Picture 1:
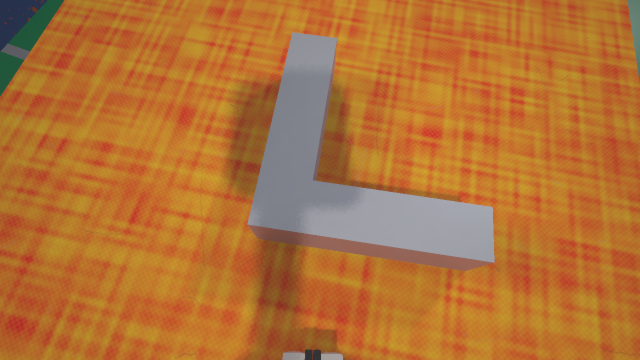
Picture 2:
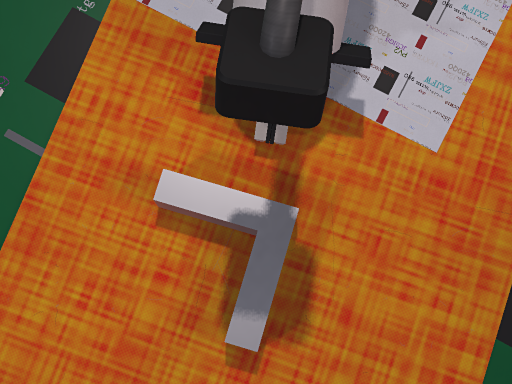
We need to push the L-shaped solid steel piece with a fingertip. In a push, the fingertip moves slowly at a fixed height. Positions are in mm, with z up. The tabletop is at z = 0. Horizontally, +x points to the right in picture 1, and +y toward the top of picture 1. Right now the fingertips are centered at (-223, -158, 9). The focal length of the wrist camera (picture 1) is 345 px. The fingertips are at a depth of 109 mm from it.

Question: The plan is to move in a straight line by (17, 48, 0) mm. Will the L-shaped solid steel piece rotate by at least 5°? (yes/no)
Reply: yes

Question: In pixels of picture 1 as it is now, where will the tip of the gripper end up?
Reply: (358, 211)

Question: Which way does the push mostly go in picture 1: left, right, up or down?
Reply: up

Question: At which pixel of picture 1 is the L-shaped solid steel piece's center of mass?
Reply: (336, 172)
